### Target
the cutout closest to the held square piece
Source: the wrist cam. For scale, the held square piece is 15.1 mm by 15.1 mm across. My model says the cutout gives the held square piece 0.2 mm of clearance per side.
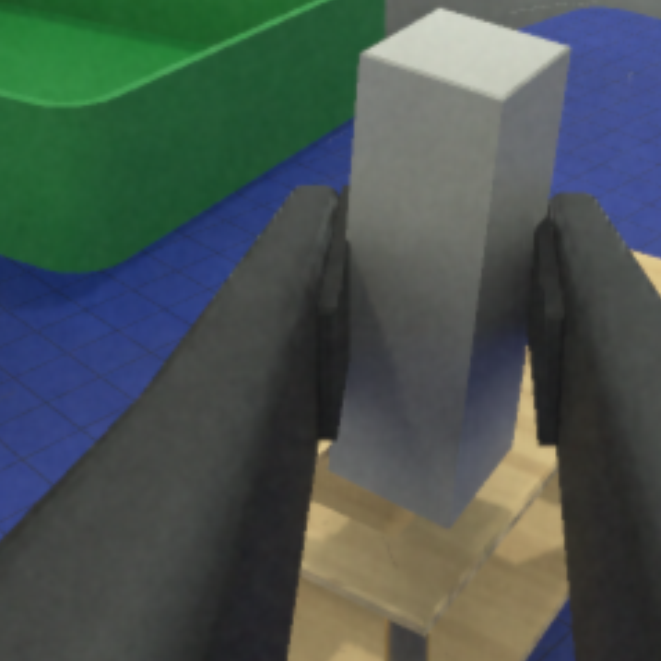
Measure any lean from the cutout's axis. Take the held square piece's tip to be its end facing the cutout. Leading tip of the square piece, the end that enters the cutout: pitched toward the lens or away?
Away
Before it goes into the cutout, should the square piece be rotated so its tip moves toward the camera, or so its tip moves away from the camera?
It should be rotated so its tip moves toward the camera.
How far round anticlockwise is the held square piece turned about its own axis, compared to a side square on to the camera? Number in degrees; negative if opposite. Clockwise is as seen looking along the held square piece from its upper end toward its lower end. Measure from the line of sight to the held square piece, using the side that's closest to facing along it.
-26
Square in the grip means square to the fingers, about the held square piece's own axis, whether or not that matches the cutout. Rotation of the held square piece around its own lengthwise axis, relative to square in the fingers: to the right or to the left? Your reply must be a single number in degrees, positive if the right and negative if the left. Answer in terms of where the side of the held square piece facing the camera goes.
-28
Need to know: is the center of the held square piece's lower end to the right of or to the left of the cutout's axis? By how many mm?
5.3 mm right
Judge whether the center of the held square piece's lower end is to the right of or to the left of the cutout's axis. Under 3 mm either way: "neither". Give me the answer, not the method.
Right
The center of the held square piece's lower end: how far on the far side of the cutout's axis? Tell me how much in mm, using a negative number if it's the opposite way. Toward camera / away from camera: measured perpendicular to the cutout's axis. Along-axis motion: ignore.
-5.6
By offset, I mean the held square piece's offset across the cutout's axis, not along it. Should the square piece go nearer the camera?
No
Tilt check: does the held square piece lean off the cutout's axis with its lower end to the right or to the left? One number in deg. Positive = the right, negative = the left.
-4
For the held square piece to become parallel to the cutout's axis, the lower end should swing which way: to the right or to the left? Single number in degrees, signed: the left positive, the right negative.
-4
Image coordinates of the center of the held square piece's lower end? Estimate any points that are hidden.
[422, 460]
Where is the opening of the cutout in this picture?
[376, 474]
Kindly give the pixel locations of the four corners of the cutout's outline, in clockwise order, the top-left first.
[282, 487], [359, 418], [466, 461], [395, 538]
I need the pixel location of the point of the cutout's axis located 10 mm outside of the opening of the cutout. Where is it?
[376, 401]
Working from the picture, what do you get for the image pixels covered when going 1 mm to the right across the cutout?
8.5
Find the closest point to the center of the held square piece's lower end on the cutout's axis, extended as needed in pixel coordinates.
[376, 429]
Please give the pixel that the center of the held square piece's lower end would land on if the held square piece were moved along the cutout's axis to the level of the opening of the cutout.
[421, 506]
